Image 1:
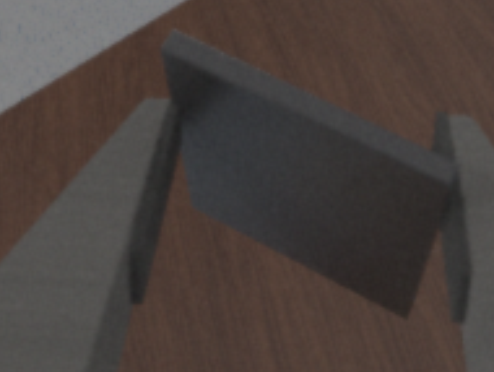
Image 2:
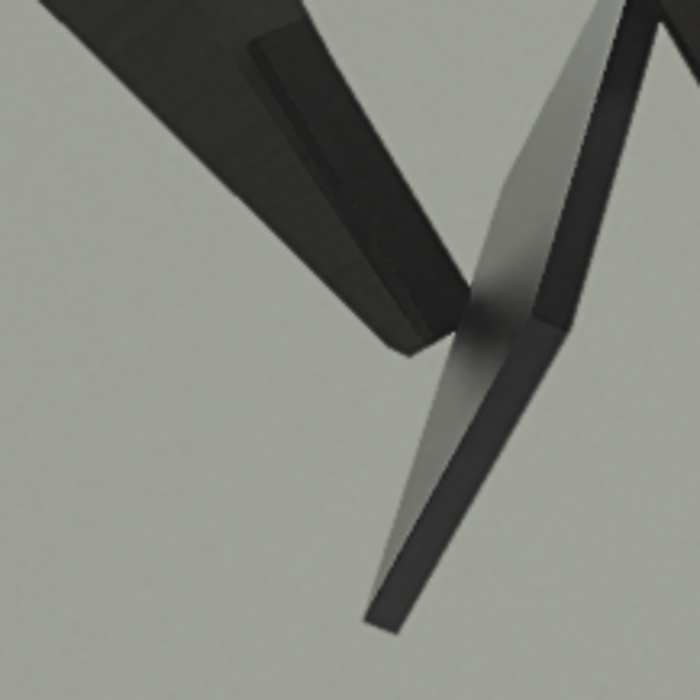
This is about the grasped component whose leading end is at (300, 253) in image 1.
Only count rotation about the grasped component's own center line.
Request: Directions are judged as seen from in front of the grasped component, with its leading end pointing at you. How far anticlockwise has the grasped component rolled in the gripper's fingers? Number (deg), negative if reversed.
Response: 24
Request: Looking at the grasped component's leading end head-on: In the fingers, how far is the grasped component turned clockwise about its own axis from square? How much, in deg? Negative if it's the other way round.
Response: -24
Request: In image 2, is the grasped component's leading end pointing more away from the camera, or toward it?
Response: toward
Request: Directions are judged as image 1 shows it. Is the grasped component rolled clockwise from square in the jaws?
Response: yes
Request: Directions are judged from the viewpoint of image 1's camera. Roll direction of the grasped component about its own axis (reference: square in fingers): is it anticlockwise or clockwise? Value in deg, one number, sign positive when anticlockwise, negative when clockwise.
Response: -24
